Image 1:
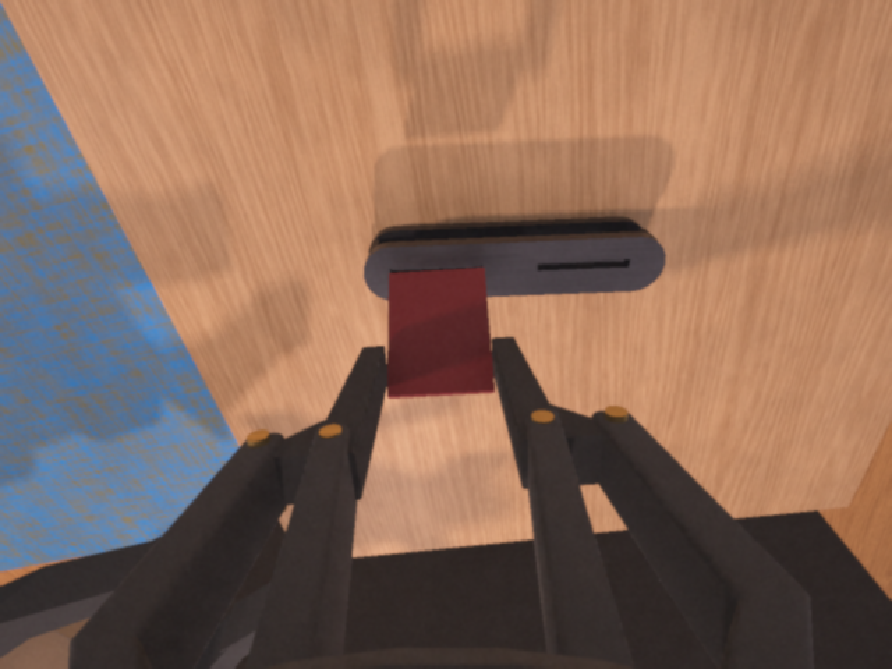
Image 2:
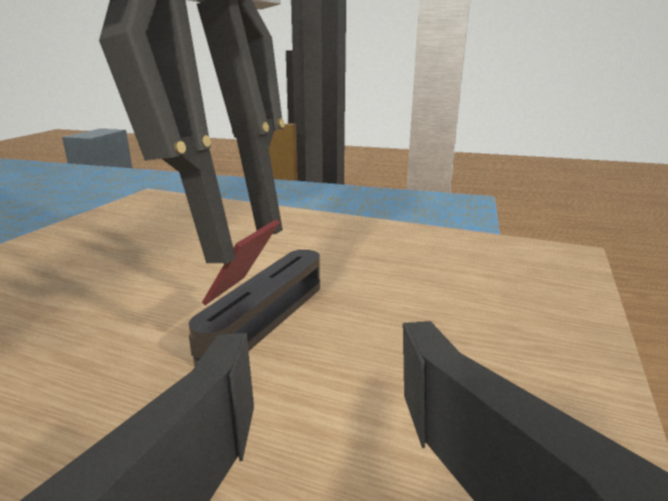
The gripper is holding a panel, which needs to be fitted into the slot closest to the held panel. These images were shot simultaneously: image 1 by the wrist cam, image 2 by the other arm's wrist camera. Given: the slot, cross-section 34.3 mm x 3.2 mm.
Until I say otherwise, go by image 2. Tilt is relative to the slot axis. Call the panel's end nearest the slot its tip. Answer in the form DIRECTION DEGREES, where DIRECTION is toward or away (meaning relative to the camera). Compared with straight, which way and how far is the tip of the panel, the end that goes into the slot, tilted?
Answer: away 24

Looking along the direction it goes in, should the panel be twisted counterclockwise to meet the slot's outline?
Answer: No.

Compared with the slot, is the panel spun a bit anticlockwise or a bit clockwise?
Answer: anticlockwise

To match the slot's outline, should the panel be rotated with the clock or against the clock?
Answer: with

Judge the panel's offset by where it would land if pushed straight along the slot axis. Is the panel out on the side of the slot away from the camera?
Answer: Yes

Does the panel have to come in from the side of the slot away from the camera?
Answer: Yes

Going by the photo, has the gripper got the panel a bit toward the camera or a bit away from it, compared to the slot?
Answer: A bit away from the camera, 2.6 mm.

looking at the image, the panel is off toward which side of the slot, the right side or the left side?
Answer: the left side

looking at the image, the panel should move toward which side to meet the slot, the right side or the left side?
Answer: the right side

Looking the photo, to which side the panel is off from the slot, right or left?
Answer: Left

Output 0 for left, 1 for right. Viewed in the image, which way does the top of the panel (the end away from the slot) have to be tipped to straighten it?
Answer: 0
